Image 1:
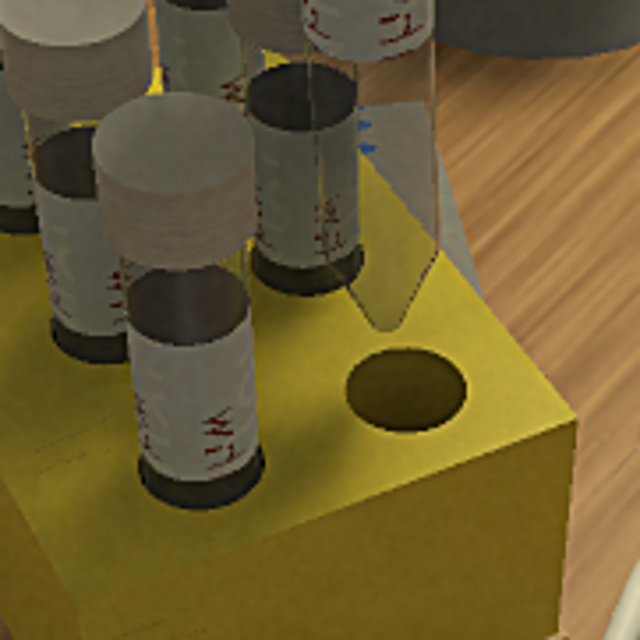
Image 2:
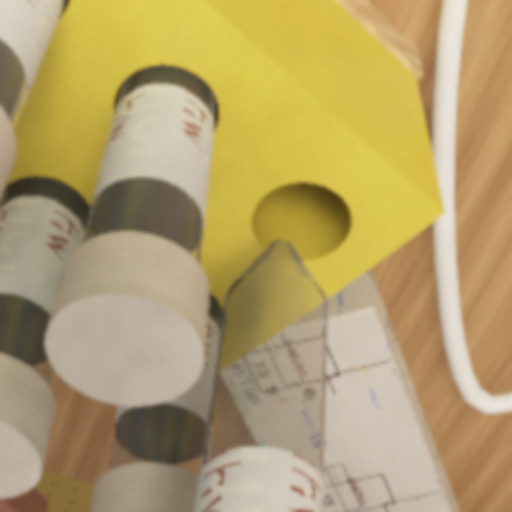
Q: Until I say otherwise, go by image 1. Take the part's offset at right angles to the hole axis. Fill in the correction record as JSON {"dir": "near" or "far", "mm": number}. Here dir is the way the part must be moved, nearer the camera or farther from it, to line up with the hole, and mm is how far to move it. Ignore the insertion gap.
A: {"dir": "near", "mm": 3}
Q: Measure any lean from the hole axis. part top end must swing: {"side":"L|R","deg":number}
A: {"side":"R","deg":3}
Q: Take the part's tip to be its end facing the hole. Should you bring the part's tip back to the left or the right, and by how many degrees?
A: The left, 3°
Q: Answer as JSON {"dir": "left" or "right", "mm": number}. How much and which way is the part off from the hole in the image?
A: {"dir": "left", "mm": 3}
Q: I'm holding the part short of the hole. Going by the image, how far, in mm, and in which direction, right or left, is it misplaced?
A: 3 mm, left
